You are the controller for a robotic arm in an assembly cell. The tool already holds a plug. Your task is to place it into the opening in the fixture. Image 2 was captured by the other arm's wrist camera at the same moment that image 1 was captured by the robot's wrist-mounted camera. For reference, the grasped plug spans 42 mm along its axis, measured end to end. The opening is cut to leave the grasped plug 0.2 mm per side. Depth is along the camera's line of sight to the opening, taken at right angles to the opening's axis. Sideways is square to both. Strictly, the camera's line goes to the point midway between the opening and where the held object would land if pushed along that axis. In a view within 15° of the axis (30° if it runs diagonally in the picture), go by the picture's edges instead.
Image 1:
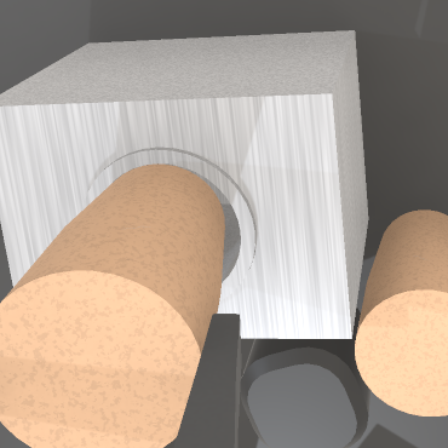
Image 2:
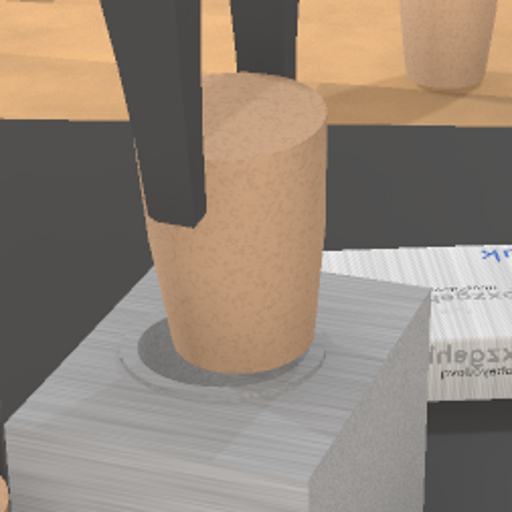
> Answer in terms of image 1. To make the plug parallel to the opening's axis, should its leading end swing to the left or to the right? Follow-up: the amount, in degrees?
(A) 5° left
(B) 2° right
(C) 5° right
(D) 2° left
C
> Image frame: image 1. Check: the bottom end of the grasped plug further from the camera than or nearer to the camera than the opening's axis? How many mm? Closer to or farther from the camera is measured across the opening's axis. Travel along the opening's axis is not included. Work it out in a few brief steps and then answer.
Image 1: leading end at (161, 222), opening at (167, 233)
Image 2: leading end at (243, 333), opening at (223, 345)
Let g be the gap along the axis, d the offset away from image 1's camera, and s the offset to the right in image 1
s ≈ -2.1 mm
In image 1 it looks -1.1 mm out along the axis: 0.57 g + 0.82 d + 0.01 s = -1.1
In image 2 it looks 1.9 mm out along the axis: 0.88 g + 0.4 d - 0.24 s = 1.9
Solving: g = 3.2 mm, d = -3.5 mm
Final answer: 3.5 mm nearer
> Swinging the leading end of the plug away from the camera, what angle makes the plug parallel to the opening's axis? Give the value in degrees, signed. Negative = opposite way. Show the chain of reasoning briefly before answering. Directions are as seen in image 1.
If it were straight, the plug would be seen about 34° from end-on
It's seen about 31° from end-on
Its tail end leans 34 - 31 = 3° nearer to the camera, so its leading end points further from the camera
Final answer: -3
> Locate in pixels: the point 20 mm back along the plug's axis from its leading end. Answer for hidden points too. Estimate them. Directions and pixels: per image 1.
(133, 281)
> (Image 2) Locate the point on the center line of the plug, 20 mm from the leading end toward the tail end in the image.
(236, 233)
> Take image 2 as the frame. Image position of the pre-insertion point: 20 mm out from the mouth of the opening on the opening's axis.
(220, 240)
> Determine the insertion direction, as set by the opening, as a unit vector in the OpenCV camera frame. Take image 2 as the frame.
[0.02, 0.88, 0.48]
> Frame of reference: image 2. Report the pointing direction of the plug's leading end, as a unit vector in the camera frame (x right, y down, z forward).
[0.06, 0.83, 0.56]
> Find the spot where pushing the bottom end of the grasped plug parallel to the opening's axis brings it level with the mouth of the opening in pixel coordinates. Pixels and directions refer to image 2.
(243, 350)
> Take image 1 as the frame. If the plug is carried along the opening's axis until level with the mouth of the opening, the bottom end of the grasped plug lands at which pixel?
(167, 214)
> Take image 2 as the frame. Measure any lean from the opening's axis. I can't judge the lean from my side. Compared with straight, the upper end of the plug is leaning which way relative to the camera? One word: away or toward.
toward
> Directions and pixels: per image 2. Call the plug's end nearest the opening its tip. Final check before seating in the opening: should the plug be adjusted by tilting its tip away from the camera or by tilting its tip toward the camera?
It should be adjusted by tilting its tip 6° toward the camera.
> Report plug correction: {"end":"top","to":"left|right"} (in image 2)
{"end":"top","to":"right"}
